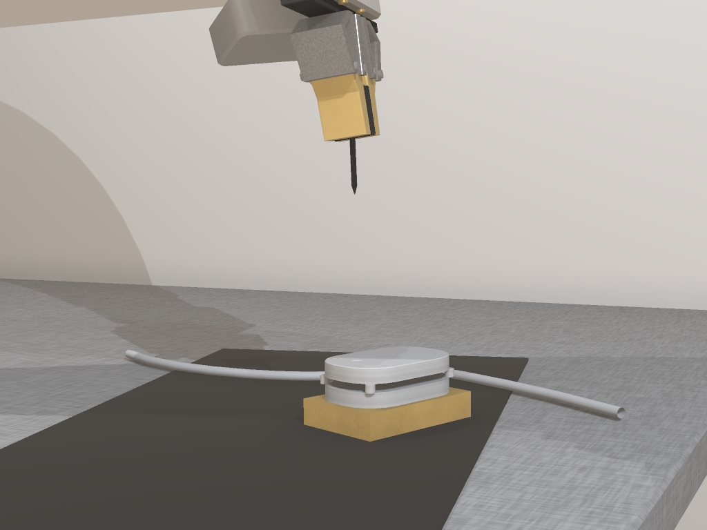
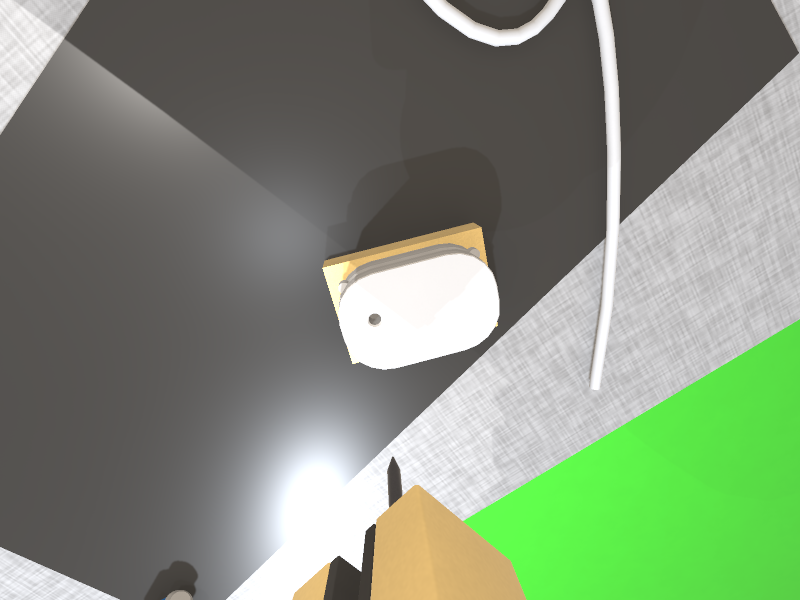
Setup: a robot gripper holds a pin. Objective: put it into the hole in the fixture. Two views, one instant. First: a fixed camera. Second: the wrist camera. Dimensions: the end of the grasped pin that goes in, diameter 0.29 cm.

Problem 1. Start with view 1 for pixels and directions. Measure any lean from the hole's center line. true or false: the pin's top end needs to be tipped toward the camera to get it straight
false
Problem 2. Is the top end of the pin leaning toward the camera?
Yes
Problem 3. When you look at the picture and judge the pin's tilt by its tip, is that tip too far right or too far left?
The tip is too far right.
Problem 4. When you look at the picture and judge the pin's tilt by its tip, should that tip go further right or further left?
The tip should go further left.
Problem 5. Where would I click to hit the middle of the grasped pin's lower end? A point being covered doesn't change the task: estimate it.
(354, 194)
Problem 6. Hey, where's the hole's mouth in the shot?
(357, 360)
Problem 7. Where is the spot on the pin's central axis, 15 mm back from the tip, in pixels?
(353, 164)
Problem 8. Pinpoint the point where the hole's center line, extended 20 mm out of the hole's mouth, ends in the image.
(356, 322)
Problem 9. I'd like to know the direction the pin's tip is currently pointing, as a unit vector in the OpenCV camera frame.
[0.04, 0.99, 0.12]
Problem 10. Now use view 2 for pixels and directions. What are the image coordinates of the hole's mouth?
(375, 319)
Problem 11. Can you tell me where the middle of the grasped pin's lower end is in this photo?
(392, 457)
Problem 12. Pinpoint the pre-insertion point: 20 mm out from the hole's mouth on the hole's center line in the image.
(377, 339)
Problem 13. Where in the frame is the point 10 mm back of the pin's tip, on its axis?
(395, 490)
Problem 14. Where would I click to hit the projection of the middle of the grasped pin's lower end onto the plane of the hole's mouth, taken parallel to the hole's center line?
(375, 318)
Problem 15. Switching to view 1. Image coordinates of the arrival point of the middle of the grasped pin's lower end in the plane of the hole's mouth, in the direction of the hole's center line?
(356, 360)
